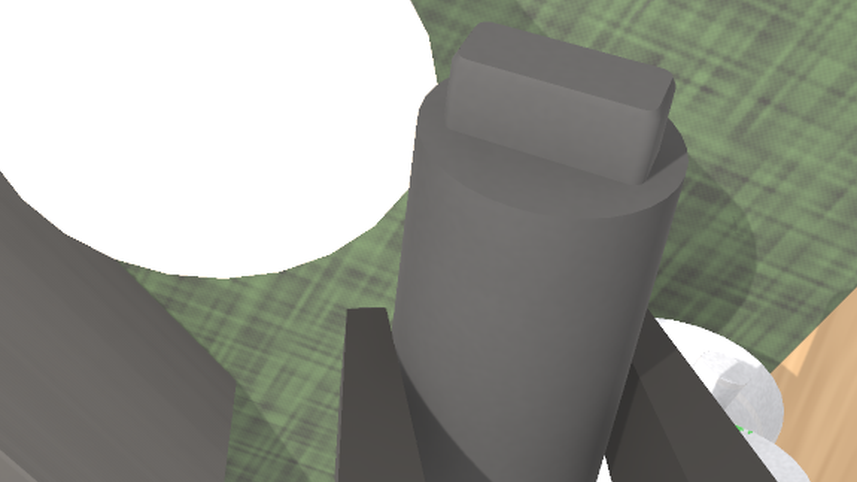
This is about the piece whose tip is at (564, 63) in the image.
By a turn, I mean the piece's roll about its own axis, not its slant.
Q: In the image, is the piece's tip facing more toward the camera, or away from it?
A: Toward
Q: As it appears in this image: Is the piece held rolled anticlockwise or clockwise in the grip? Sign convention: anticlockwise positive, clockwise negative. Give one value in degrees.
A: -30
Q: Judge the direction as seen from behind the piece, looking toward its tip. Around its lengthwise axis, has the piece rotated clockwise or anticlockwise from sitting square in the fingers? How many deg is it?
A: Anticlockwise, 30 degrees
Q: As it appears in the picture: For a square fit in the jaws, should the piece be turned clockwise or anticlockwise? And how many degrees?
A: Anticlockwise, 30 degrees
